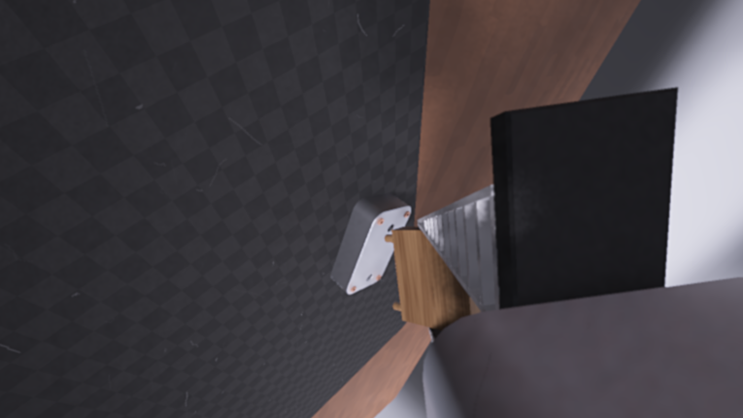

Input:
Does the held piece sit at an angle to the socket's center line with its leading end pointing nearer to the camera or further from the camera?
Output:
Further
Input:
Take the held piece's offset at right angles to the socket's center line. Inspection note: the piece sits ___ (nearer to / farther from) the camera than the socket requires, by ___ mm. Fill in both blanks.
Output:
Nearer to, 14 mm
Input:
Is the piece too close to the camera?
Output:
Yes.
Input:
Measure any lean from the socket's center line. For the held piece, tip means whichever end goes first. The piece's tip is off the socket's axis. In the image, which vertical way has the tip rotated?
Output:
Down
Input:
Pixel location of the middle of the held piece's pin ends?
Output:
(390, 272)
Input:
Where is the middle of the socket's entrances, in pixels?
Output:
(379, 254)
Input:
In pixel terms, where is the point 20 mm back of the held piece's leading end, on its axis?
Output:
(419, 276)
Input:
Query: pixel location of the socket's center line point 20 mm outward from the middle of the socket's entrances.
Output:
(403, 273)
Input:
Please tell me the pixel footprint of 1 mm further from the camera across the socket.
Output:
0.6
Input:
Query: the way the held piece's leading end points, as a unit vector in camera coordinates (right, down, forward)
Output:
[-0.71, -0.06, 0.70]
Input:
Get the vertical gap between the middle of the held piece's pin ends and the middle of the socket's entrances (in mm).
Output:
18 mm
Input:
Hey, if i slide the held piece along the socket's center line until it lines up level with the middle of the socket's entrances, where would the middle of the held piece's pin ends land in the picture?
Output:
(368, 253)
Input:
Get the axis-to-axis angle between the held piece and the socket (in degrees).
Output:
34°
